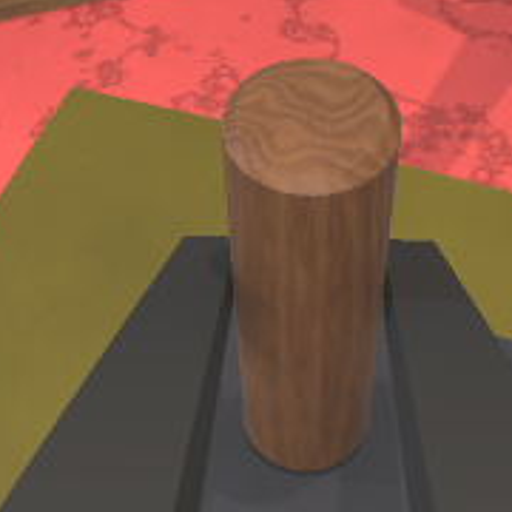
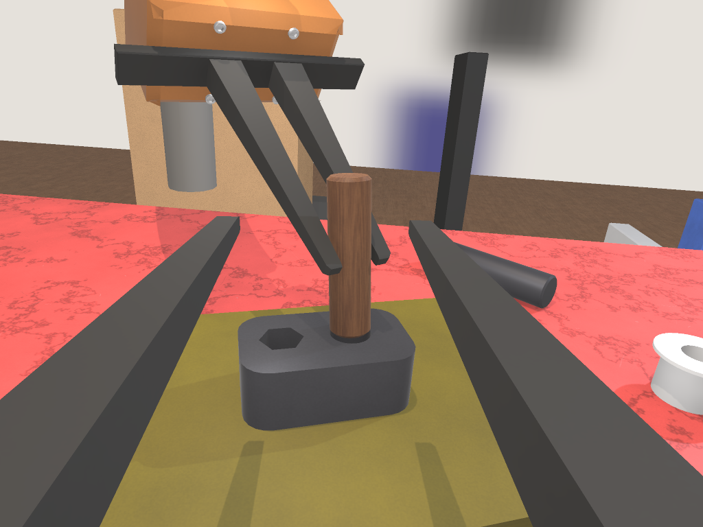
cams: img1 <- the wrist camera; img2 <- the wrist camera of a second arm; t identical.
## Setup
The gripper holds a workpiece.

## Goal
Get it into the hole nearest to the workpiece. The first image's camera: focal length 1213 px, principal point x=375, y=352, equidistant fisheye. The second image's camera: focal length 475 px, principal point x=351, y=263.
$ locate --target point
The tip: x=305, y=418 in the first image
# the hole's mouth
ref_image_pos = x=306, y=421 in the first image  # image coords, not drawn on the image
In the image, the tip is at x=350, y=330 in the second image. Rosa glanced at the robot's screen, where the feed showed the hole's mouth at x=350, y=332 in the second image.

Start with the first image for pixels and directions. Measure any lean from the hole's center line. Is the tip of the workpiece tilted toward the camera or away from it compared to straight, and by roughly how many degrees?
Away from the camera, 6°

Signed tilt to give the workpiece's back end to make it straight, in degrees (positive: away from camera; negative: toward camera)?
+6°
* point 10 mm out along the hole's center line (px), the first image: x=306, y=377
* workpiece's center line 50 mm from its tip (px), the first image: x=310, y=179
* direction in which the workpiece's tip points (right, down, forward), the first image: [-0.06, 0.49, 0.87]
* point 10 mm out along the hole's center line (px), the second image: x=351, y=309
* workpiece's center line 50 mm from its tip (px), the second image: x=349, y=201
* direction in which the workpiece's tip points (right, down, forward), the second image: [0.01, 0.95, 0.31]
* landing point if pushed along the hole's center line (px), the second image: x=350, y=332
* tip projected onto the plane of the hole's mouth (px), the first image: x=305, y=421
